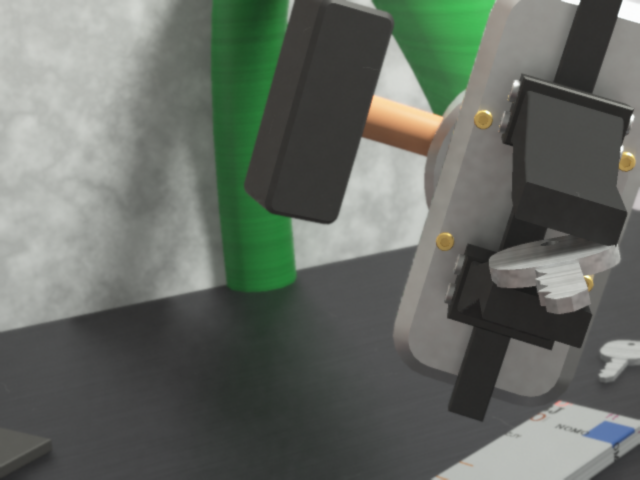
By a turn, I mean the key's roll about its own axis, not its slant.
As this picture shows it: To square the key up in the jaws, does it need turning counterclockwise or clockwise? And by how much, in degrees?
29 degrees clockwise
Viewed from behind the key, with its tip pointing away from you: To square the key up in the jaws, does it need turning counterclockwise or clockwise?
Counterclockwise
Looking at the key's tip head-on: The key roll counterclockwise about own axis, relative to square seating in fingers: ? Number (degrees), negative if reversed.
29
